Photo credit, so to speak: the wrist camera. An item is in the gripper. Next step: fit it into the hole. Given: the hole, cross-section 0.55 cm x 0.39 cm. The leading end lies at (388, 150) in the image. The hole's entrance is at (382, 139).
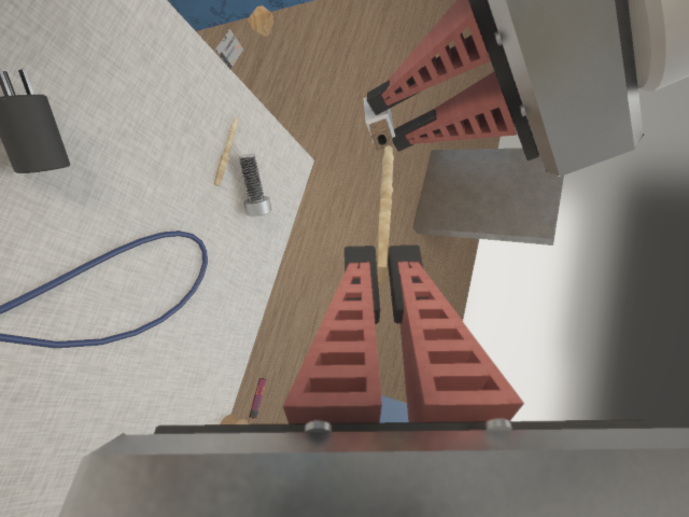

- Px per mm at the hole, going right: 2.1
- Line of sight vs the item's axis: 27 deg
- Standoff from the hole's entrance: 12 mm
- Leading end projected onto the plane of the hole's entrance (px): (386, 136)
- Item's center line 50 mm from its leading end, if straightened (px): (399, 224)
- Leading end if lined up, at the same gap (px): (383, 153)
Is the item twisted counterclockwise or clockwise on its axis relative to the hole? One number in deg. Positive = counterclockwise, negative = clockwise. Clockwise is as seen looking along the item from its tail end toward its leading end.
-20
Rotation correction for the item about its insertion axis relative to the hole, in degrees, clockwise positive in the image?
-20
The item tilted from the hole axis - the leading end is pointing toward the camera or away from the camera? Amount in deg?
Away, 6 deg
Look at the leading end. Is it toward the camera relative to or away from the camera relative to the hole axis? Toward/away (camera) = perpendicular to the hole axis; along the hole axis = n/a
Toward
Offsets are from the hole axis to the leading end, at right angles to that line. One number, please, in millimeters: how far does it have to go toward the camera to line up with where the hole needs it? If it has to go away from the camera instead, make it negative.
-1 mm
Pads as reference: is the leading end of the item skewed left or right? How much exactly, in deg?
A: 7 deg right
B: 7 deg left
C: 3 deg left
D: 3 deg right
A
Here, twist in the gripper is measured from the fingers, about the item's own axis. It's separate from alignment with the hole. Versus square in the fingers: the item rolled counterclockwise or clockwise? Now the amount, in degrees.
0 deg
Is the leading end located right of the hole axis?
Yes
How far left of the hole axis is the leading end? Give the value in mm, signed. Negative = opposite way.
-2
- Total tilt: 8 deg
